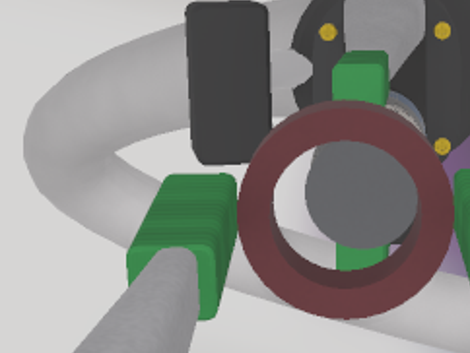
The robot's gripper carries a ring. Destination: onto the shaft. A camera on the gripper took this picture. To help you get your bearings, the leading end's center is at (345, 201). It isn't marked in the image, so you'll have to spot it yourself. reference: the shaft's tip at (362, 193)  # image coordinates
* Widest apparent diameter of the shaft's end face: 115 px
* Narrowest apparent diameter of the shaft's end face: 111 px
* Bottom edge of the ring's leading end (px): (345, 299)
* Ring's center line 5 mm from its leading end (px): (345, 209)
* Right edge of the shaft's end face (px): (419, 194)
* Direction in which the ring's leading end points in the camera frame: [-0.01, -0.20, 0.98]
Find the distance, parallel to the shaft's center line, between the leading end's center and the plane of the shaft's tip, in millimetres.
Unclear when looking along the axis: roughly 17 to 36 mm. A side view would settle it.
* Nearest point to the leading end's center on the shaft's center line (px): (350, 238)
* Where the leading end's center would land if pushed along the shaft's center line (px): (358, 162)
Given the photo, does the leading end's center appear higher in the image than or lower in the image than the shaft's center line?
Higher
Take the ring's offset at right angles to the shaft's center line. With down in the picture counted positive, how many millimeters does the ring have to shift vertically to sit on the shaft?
5.4 mm
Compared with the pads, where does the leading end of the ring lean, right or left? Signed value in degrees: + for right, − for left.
0.0
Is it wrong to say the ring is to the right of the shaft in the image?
Yes
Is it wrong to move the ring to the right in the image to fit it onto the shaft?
No
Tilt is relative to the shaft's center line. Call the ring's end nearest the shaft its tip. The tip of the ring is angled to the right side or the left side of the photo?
It is angled to the left side.
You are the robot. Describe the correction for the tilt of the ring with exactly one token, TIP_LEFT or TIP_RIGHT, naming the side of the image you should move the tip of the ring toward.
TIP_RIGHT
